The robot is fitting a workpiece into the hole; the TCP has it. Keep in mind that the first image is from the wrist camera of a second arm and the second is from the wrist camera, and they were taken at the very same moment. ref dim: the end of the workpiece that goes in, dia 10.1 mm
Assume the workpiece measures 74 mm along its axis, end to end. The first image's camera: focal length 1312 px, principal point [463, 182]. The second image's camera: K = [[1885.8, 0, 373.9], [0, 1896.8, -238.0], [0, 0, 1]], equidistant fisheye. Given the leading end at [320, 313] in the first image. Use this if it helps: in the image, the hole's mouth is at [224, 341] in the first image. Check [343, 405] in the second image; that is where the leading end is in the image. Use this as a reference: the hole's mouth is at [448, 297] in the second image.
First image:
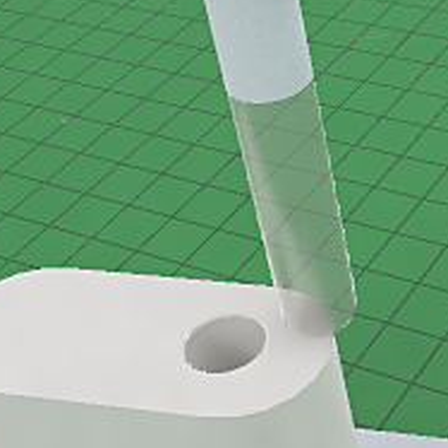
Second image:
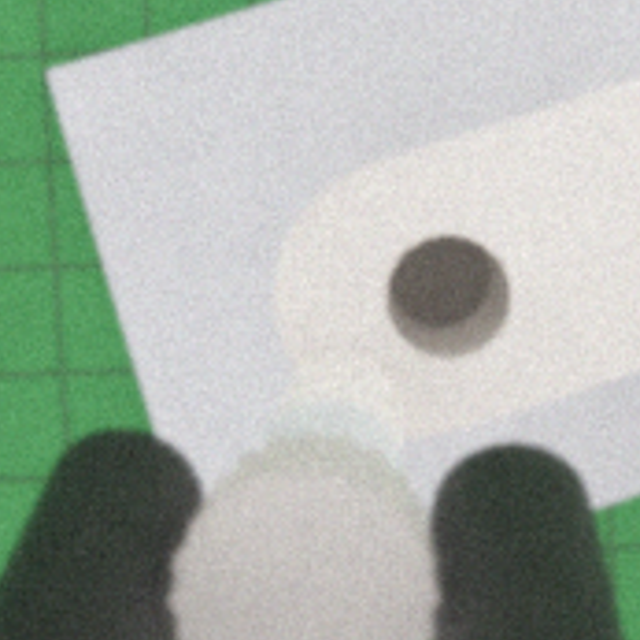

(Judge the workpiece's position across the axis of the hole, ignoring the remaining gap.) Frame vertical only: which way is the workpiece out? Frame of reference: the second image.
Toward the bottom
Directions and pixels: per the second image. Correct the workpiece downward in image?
No
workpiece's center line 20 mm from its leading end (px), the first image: [294, 192]
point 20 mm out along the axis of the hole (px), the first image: [190, 222]
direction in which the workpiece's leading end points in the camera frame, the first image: [0.10, 0.80, 0.59]
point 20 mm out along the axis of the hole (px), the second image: [456, 315]
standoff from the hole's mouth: 1 mm
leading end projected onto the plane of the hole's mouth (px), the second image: [343, 404]
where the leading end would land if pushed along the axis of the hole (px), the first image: [321, 317]
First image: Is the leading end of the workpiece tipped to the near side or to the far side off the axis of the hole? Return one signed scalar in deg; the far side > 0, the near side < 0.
0
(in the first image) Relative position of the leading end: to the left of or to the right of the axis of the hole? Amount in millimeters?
13 mm right
